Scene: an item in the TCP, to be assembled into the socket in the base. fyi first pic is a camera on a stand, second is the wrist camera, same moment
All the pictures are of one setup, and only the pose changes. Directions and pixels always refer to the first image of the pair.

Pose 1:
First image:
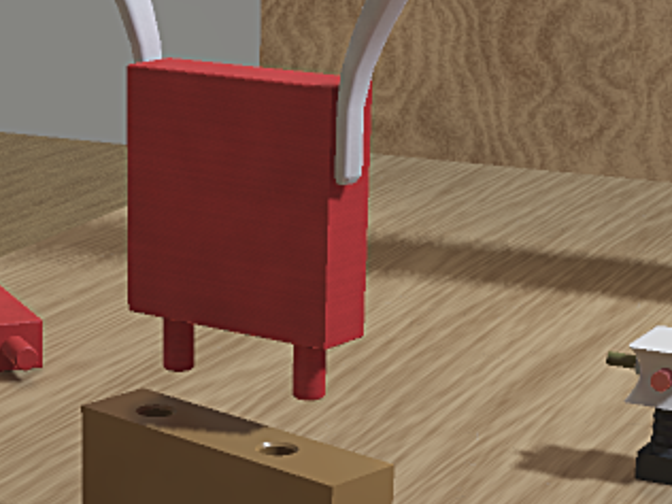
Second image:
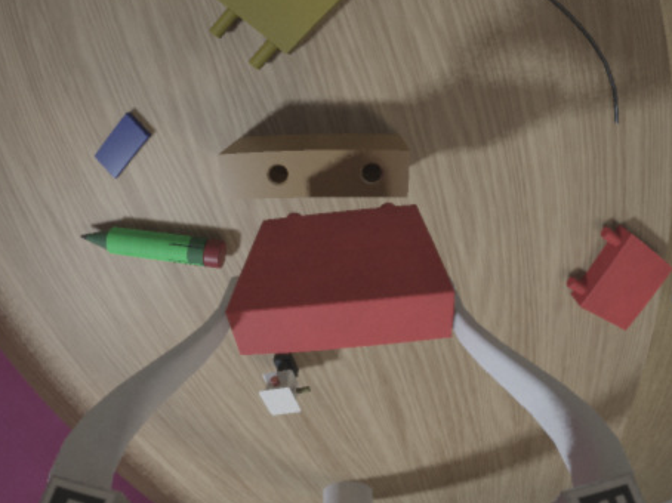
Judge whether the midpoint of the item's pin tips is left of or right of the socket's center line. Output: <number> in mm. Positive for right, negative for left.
6.9
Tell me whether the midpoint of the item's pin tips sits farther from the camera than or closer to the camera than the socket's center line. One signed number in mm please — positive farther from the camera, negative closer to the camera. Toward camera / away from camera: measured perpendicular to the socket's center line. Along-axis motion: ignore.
17.9
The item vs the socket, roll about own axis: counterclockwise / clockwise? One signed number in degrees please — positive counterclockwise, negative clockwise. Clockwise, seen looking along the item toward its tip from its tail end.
6
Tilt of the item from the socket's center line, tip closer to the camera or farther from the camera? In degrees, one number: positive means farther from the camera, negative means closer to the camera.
-1
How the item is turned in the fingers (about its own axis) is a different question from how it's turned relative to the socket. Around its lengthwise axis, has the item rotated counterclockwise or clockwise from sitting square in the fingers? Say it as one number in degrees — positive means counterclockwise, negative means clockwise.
6
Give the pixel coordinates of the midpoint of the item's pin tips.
(242, 382)

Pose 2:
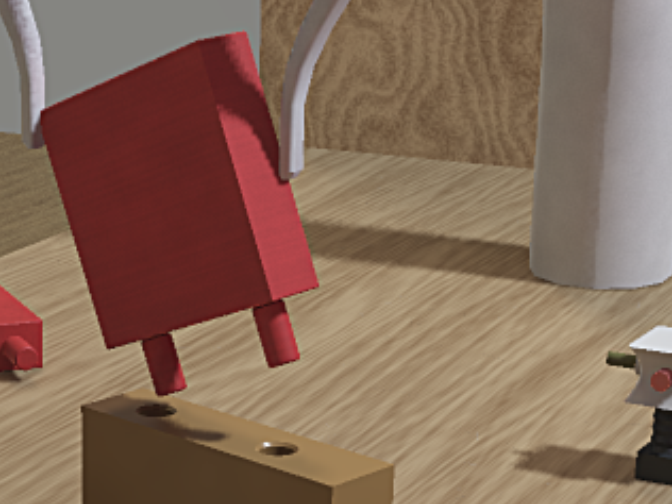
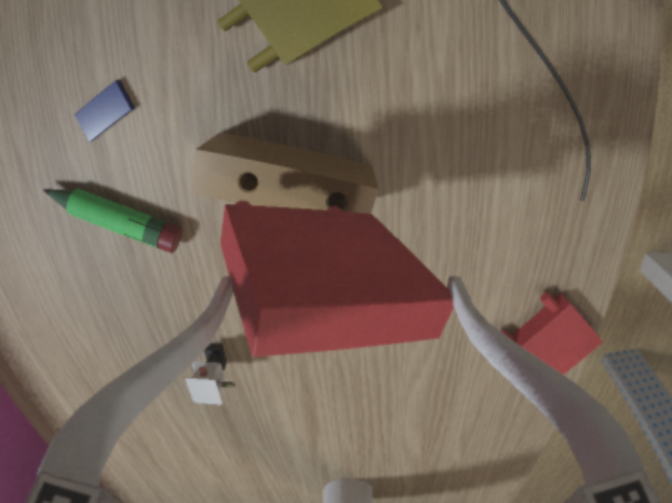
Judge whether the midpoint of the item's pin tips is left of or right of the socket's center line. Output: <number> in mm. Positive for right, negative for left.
2.9
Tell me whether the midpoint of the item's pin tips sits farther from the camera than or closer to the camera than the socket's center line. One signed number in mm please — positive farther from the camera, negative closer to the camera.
3.9
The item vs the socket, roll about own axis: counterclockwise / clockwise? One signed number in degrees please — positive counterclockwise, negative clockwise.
0
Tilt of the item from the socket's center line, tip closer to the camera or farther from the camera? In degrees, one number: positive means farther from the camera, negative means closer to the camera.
-15
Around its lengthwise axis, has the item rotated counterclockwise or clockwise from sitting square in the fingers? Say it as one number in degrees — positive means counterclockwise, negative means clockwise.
-15
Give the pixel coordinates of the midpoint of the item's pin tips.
(226, 379)

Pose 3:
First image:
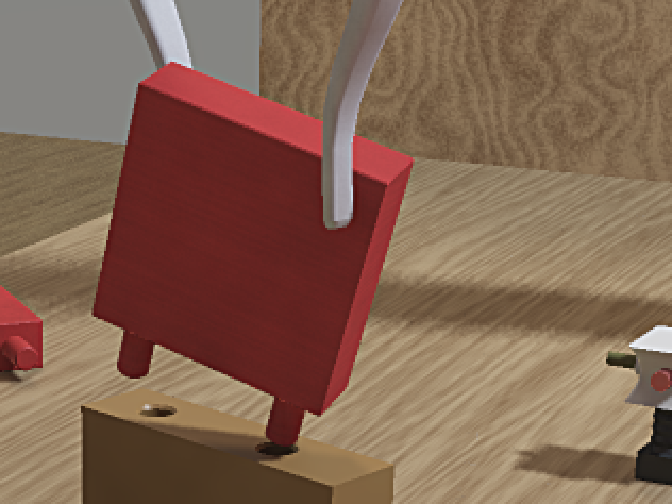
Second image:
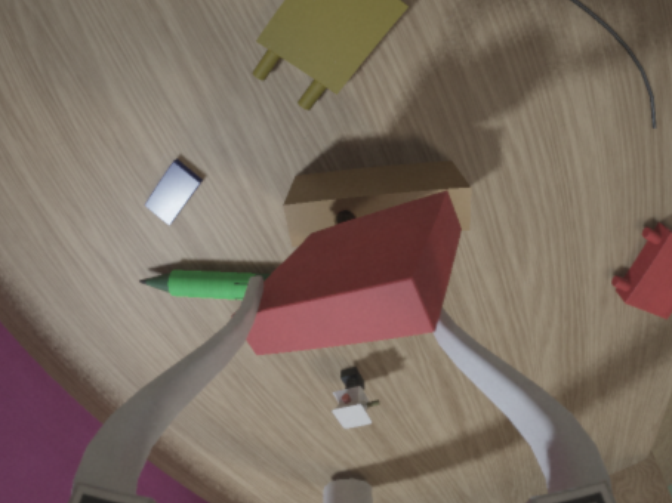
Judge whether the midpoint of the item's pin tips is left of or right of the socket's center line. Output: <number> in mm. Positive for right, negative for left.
-2.5
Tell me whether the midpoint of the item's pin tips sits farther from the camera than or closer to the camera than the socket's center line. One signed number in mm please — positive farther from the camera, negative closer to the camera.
-2.3
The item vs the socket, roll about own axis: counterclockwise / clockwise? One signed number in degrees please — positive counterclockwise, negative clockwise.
20
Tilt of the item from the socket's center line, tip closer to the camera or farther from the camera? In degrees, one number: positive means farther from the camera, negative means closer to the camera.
16
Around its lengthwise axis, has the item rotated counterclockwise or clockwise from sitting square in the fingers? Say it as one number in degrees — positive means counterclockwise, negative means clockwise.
27
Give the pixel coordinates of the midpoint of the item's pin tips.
(205, 403)

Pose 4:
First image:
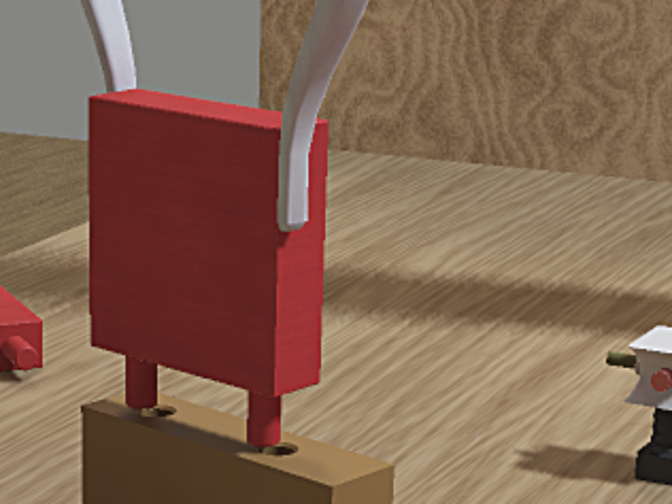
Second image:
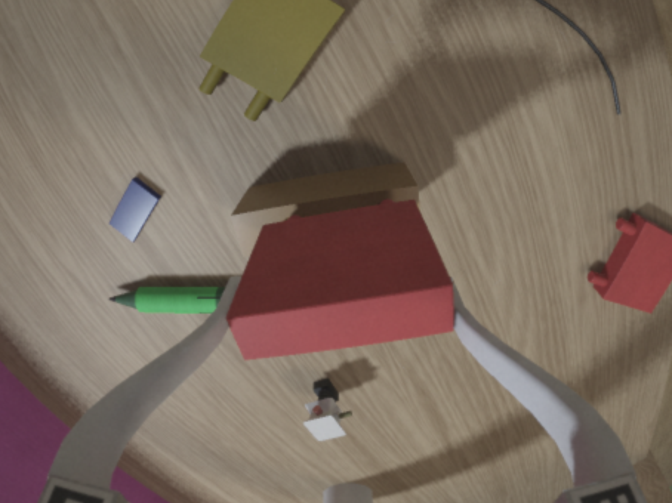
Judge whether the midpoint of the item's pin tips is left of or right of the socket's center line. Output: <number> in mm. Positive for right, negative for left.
-3.6
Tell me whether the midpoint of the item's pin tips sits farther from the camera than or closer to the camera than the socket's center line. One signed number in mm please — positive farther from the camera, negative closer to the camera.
-0.6
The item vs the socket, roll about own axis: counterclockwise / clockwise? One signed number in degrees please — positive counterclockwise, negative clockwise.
1
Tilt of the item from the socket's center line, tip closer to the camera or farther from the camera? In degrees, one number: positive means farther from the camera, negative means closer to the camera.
0
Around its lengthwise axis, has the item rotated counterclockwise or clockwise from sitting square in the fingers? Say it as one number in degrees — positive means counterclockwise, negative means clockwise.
10
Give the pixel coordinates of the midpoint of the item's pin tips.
(201, 423)
